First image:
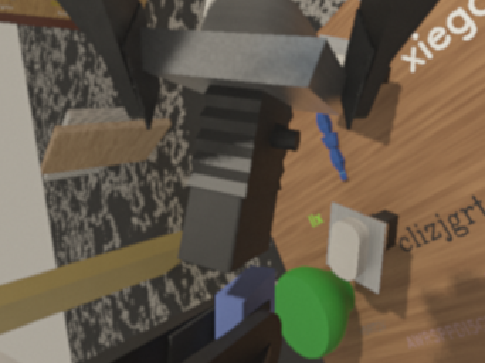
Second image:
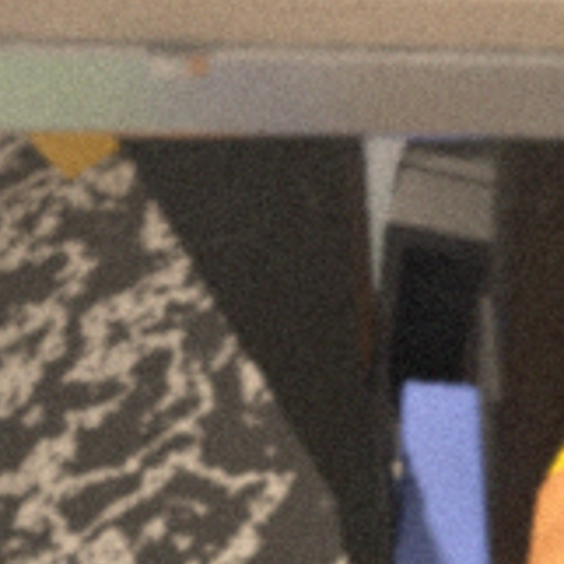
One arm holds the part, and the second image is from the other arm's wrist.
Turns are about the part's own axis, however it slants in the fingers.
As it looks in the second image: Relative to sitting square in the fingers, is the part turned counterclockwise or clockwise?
counterclockwise
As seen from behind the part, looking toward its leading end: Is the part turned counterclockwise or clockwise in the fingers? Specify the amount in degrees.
clockwise, 22°
